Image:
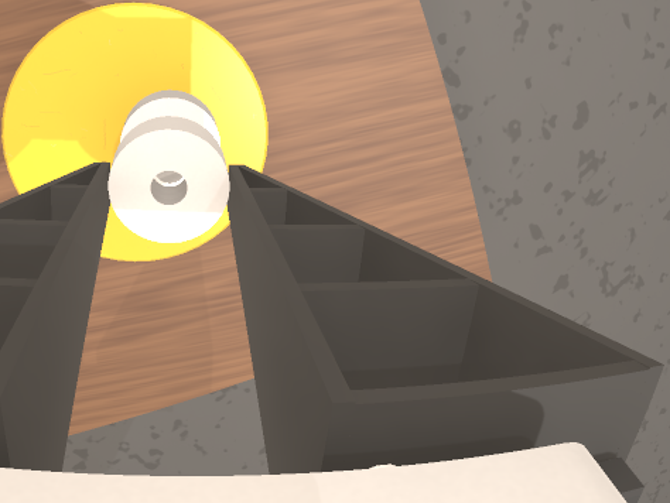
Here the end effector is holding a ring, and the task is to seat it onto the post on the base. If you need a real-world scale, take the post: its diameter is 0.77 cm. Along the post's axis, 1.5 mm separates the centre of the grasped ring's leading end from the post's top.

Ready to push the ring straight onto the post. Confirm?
Yes. It's lined up and straight, so guide it straight on.
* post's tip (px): [169, 168]
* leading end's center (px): [169, 170]
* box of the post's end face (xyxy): [153, 152, 185, 183]
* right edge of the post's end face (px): [185, 168]
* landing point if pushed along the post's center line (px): [169, 168]
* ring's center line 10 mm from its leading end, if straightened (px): [169, 183]
